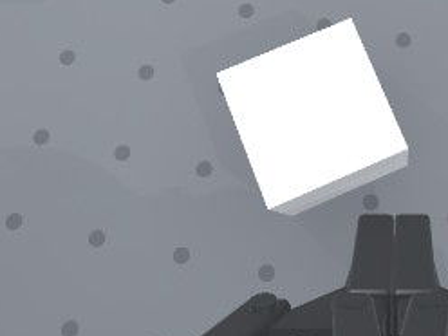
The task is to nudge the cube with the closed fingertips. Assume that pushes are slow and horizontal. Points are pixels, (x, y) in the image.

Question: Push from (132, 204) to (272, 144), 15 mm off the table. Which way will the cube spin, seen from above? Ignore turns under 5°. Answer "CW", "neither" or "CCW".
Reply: neither
